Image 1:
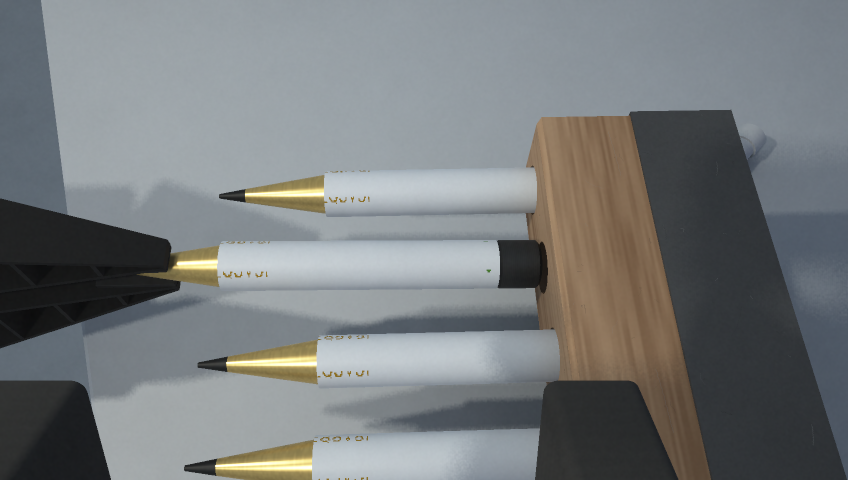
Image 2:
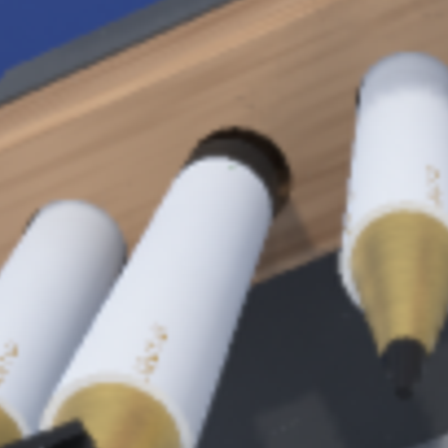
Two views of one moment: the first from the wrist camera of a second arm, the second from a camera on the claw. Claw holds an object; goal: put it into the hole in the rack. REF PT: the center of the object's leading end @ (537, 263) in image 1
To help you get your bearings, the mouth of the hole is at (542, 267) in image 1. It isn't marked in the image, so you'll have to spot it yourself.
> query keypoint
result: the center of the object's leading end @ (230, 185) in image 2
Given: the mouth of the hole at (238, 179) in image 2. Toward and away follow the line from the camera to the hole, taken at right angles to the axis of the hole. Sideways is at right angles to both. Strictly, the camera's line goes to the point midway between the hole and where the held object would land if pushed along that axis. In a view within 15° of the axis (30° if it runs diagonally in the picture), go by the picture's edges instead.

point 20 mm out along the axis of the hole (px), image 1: (485, 268)
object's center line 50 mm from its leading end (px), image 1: (395, 264)
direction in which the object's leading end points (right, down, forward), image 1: [1.00, 0.00, 0.07]
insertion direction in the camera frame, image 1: [1.00, -0.02, 0.03]
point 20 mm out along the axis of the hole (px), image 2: (226, 216)
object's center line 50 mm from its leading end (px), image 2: (189, 277)
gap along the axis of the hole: 1.6 mm
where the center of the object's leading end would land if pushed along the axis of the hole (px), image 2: (231, 182)
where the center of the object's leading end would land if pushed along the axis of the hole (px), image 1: (541, 263)
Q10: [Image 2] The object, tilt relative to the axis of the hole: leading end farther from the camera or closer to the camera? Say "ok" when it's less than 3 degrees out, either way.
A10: ok
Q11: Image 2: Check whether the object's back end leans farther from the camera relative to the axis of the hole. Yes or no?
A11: no
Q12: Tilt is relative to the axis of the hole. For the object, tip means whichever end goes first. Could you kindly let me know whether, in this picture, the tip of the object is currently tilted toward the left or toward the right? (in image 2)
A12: The tip is tilted toward the right.
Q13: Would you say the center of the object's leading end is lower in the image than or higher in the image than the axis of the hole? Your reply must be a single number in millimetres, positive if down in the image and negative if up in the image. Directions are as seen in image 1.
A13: -1.3
